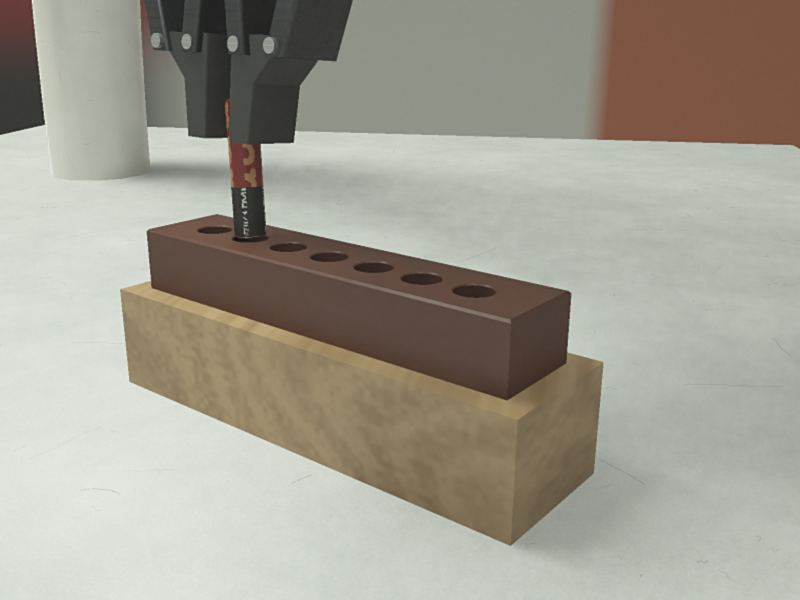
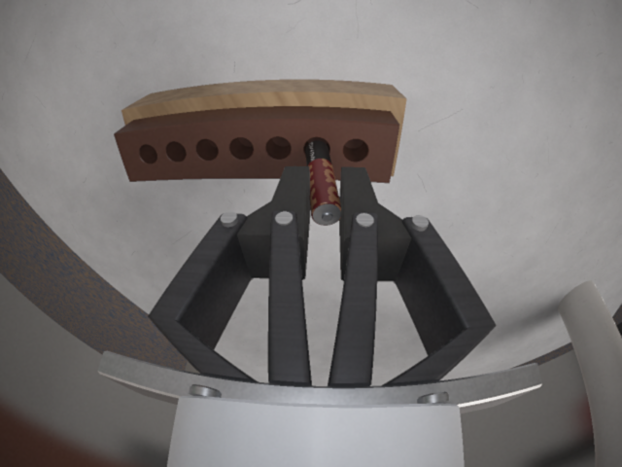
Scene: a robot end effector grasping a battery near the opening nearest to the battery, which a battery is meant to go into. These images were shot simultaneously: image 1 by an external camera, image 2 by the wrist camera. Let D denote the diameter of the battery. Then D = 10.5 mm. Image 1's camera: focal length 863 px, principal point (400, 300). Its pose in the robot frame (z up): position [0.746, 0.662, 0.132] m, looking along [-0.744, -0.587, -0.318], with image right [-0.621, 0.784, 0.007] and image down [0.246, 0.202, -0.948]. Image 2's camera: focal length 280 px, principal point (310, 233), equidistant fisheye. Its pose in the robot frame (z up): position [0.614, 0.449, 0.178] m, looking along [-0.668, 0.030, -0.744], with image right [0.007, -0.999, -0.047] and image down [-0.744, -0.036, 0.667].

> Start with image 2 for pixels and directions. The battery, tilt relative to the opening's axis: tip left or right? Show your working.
Tip at (316, 150)
30 mm back along its center line: (323, 189)
If it were straight, that would be at (314, 184)
The difference has a component of 9.0 px right
At about 2.73 px/mm, that's 9.0 / 2.73 = 3.3 mm
Its back end leans asin(3.3 / 30) = 6° that way, so its tip points left
Final answer: left
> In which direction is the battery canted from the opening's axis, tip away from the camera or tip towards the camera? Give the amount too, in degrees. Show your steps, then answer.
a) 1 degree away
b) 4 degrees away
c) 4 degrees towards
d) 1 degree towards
Tip at (316, 150)
30 mm back along its center line: (323, 189)
If it were straight, that would be at (314, 184)
The difference has a component of 4.5 px away from the camera
At about 2.3 px/mm, that's 4.5 / 2.3 = 2.0 mm
Its back end leans asin(2.0 / 30) = 4° that way, so its tip points towards the camera
Final answer: c
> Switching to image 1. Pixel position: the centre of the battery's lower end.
(250, 235)
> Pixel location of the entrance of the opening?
(250, 237)
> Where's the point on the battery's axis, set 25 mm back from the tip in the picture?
(245, 159)
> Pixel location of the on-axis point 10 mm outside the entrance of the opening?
(248, 208)
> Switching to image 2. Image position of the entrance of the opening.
(316, 149)
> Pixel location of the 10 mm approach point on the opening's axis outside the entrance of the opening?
(316, 159)
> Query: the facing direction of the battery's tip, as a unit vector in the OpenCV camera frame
[-0.06, -0.72, 0.69]
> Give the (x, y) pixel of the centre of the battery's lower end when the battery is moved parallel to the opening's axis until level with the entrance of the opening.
(316, 149)
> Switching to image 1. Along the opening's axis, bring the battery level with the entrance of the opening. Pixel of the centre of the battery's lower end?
(250, 237)
